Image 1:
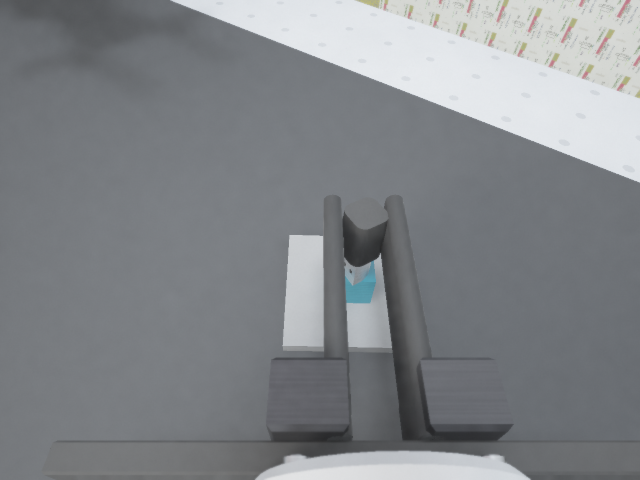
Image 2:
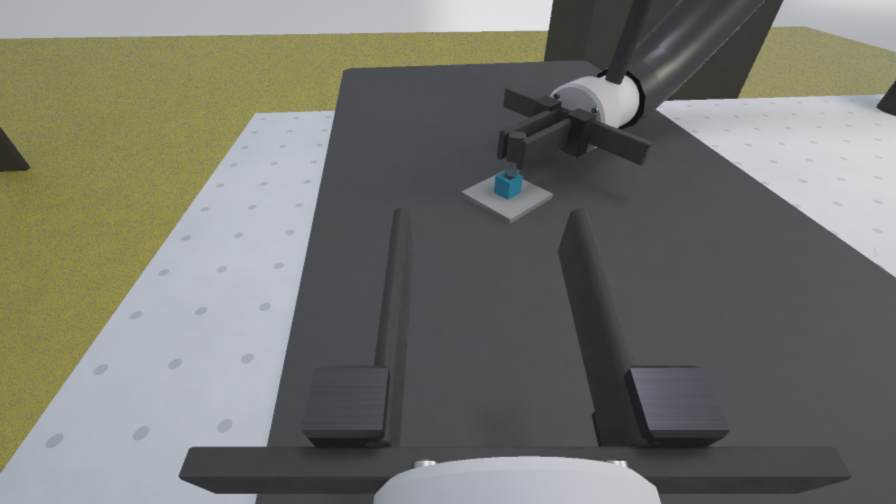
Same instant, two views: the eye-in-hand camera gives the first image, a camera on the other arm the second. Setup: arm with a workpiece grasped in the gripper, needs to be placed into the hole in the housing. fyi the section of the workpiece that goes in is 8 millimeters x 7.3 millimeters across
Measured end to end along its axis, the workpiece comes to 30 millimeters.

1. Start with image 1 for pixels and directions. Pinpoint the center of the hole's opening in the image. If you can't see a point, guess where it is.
(354, 264)
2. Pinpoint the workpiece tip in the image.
(354, 273)
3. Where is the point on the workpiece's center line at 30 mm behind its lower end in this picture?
(366, 213)
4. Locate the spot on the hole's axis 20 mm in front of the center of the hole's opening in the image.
(361, 226)
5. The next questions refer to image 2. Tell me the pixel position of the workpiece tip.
(512, 174)
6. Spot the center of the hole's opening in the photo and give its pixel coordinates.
(509, 176)
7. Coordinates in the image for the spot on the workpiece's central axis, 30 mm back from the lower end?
(517, 135)
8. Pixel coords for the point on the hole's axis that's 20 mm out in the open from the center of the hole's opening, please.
(512, 150)
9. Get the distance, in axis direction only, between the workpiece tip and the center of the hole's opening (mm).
0.2 mm
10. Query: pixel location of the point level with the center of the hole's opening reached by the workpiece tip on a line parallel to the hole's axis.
(512, 174)
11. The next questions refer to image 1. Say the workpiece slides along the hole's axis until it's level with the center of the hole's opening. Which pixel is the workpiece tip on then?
(354, 273)
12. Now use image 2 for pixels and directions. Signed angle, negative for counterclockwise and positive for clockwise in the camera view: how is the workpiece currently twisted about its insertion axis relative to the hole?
-31.5°
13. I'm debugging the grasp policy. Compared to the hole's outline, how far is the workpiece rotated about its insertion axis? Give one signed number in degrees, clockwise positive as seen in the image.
-31.5°
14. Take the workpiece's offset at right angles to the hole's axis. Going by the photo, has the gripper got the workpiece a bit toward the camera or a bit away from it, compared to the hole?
A bit away from the camera, 3.0 mm.
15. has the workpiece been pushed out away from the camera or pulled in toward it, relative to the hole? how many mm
pushed out away from the camera, 3.0 mm
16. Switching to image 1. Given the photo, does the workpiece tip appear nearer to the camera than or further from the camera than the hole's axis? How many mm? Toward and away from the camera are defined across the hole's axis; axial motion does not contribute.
nearer, 3.8 mm
